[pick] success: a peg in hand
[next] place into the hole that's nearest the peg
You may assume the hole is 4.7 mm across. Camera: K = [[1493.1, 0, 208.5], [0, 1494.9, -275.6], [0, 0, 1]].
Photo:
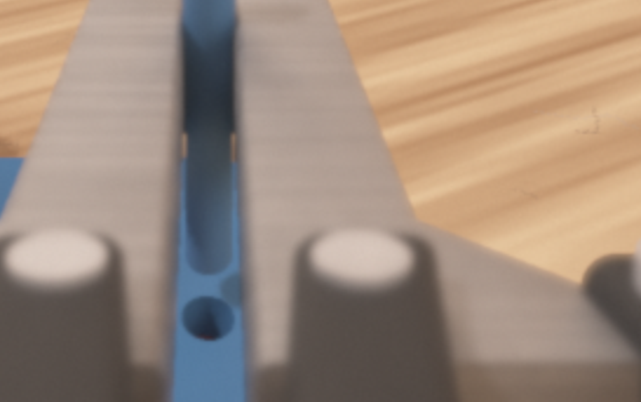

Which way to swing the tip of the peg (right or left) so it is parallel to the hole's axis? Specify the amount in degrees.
left, 4°

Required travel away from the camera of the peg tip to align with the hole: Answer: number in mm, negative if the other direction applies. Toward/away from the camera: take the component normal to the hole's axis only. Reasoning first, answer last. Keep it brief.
Tip at (208, 257), hole at (208, 318)
Gap along the axis ≈ 4.3 mm
Pushed straight in, it lands at (205, 291)
Its miss has a component of 26.2 px farther from the camera
Scale that way ≈ 9.38 px/mm
Offset = 26.2 / 9.38 = 2.8 mm
Answer: -2.8

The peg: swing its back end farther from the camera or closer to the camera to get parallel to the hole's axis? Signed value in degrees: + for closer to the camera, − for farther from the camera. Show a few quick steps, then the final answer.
If it were straight, the peg would be seen about 41° from end-on
It's seen about 36° from end-on
Its back end leans 41 - 36 = 5° closer to the camera, so its tip points farther from the camera
Answer: -5

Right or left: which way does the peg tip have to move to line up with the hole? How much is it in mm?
right, 0.5 mm
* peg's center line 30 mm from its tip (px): (208, 8)
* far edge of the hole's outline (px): (210, 296)
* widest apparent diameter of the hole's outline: 54 px
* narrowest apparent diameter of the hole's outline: 44 px
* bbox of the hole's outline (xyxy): [181, 296, 234, 340]
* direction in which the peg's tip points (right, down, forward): [0.00, 0.83, 0.56]
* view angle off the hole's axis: 39°
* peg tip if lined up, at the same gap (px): (212, 283)
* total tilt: 6°
